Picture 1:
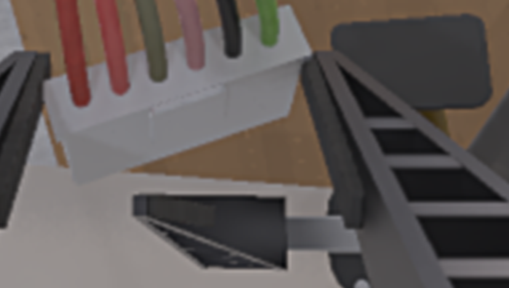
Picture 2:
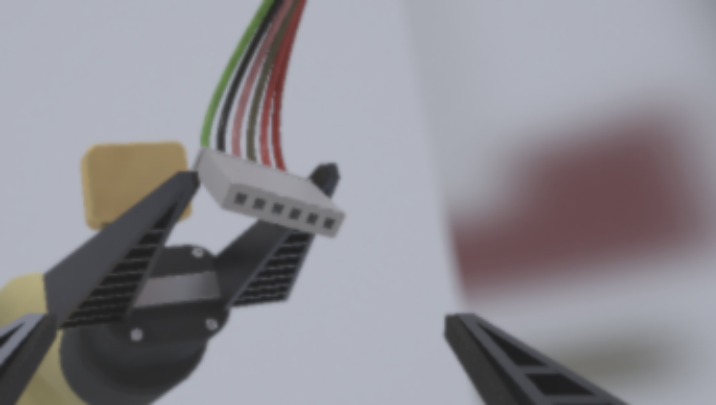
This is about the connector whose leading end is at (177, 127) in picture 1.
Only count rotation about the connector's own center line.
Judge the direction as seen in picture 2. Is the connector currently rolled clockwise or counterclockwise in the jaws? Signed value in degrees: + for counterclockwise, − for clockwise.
-19

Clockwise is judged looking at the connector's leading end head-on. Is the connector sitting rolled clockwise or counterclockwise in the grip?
Clockwise
